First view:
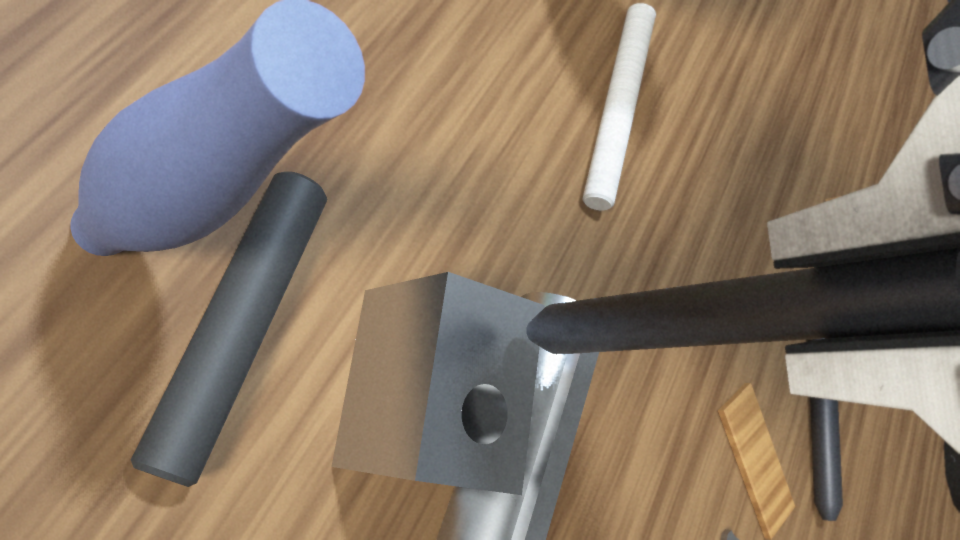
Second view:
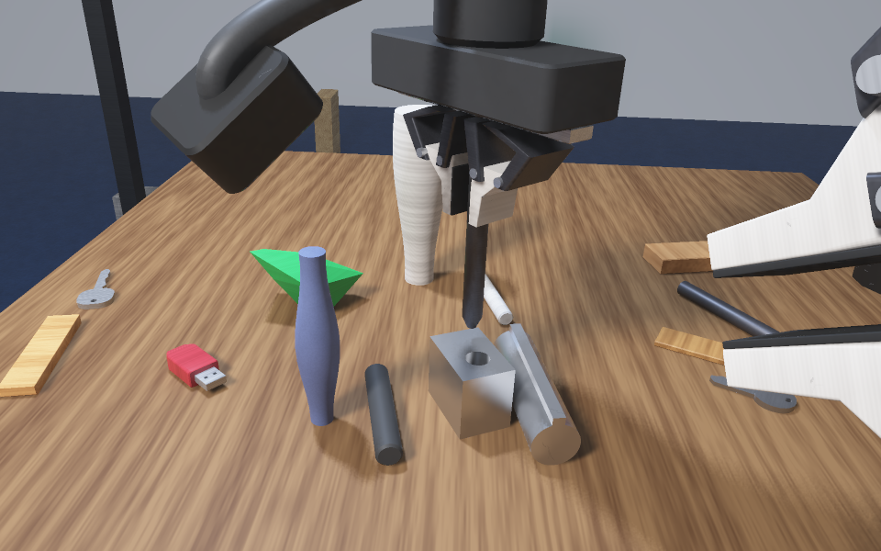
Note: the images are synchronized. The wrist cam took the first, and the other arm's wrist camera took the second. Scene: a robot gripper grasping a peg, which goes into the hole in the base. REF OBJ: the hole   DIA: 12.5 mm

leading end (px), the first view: (535, 331)
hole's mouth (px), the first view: (485, 414)
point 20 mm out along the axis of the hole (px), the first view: (550, 416)
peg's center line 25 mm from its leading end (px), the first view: (625, 322)
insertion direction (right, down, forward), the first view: [-0.62, 0.13, 0.77]
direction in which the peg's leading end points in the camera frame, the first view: [-0.62, 0.13, 0.77]
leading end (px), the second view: (471, 326)
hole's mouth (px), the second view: (477, 358)
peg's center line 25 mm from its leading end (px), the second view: (474, 283)
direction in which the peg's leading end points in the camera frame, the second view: [-0.03, 0.89, 0.45]
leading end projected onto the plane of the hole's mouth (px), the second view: (470, 338)
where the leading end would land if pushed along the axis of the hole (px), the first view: (512, 333)
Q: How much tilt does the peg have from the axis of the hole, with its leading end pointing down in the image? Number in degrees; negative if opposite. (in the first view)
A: 0
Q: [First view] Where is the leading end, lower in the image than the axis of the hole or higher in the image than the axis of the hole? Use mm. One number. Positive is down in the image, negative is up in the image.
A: -17.1
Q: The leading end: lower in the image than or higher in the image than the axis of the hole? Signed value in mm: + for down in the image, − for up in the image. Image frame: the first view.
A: -17.1
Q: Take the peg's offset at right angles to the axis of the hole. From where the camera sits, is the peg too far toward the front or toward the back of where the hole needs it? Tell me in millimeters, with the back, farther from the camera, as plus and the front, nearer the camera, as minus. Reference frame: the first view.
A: +8.7 mm
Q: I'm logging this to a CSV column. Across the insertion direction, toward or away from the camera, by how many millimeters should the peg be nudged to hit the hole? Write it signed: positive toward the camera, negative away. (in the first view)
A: 8.7
